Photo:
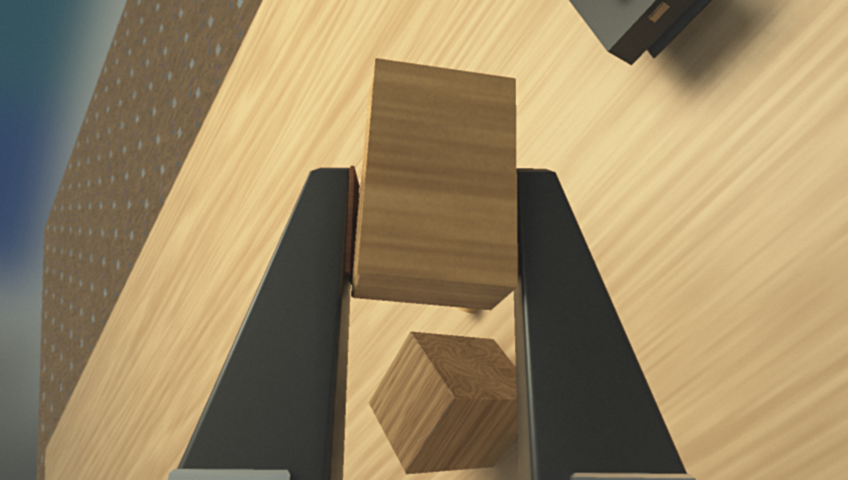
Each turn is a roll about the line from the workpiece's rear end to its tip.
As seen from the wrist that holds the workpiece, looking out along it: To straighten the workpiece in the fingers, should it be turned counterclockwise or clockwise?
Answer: Counterclockwise

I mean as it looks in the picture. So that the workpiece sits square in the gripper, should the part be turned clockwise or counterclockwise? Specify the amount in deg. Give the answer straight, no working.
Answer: Counterclockwise, 11 degrees

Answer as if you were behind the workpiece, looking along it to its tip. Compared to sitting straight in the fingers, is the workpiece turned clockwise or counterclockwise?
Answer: Clockwise
